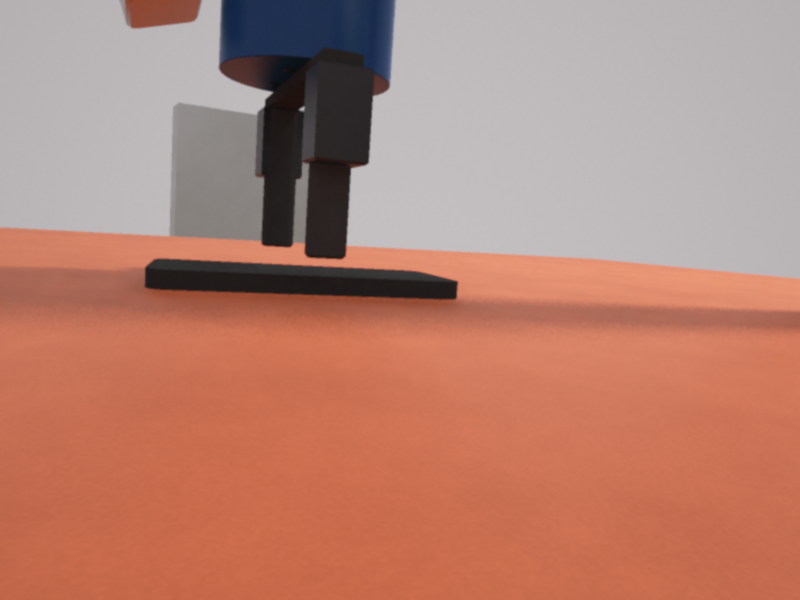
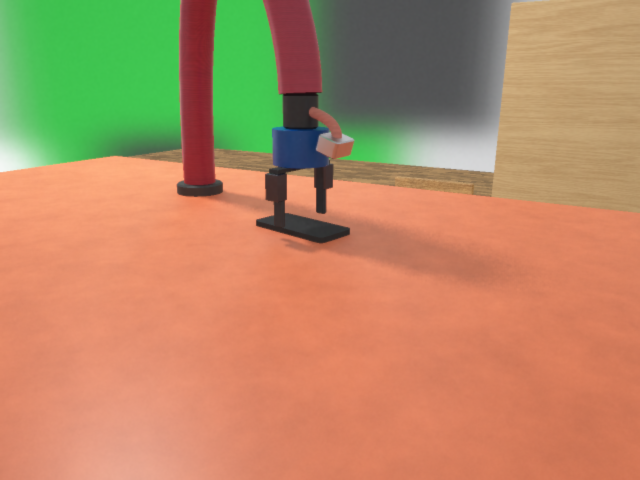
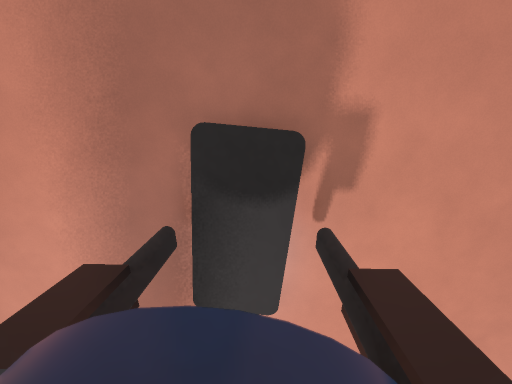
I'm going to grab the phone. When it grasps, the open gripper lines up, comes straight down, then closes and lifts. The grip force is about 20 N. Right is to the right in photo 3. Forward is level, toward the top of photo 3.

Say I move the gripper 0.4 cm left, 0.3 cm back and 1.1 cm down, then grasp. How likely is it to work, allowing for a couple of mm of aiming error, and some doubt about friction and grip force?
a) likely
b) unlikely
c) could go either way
c

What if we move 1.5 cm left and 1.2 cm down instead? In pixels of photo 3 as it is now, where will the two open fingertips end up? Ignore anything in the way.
[163, 227] and [288, 229]

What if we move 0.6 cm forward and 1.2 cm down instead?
[183, 219] and [310, 220]

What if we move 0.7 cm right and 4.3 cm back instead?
[195, 290] and [320, 293]

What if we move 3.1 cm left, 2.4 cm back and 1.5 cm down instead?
[149, 254] and [265, 255]

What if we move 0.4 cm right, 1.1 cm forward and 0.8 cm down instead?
[185, 215] and [319, 216]

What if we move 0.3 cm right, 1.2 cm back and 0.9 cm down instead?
[188, 245] and [314, 247]
